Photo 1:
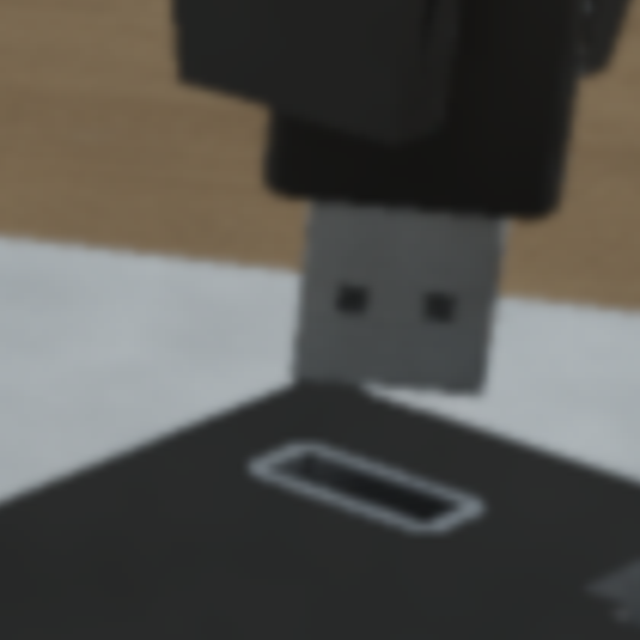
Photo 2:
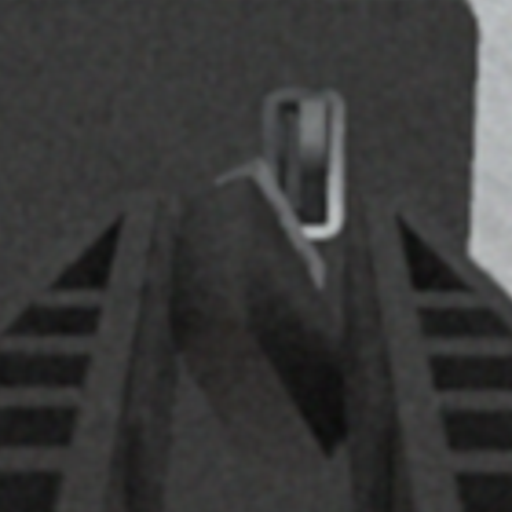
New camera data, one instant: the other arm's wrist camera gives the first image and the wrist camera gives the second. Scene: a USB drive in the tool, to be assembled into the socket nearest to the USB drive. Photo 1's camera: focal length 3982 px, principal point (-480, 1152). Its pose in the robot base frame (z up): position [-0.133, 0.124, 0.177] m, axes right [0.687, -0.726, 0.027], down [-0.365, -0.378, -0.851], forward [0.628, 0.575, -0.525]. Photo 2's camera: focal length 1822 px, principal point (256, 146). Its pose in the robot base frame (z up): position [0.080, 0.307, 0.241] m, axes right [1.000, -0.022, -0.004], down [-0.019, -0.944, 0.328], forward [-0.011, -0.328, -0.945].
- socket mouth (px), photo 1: (365, 487)
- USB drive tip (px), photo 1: (388, 377)
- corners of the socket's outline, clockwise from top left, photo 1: (262, 469), (307, 450), (469, 505), (424, 526)
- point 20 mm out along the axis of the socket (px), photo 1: (409, 186)
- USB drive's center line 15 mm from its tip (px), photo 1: (417, 144)
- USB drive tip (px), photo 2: (271, 222)
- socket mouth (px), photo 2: (303, 163)
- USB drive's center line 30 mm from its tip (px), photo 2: (256, 368)
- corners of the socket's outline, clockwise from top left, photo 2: (276, 99), (331, 100), (329, 226), (275, 225)
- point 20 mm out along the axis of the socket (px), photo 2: (307, 243)
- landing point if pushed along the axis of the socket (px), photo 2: (270, 187)
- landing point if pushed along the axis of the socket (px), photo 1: (368, 510)
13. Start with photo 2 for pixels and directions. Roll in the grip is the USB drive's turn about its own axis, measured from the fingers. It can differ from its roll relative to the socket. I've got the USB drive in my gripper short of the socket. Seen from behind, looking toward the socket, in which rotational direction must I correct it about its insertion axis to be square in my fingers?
Clockwise
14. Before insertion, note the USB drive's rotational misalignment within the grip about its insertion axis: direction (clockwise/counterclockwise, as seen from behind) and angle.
Counterclockwise, 29°
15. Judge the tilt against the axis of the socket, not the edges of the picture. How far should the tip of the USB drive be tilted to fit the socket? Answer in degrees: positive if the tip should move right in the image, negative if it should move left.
-2°
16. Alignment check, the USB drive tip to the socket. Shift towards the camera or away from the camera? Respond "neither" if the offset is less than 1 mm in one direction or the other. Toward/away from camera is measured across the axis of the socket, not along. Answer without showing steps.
towards
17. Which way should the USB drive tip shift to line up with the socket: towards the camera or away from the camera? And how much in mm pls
towards, 2 mm
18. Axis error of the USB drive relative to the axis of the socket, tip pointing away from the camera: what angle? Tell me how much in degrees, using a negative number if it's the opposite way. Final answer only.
0
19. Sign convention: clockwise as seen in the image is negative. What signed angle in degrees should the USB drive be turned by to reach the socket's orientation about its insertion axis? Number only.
-29
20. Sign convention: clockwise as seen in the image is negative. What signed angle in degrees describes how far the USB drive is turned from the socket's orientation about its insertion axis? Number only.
29
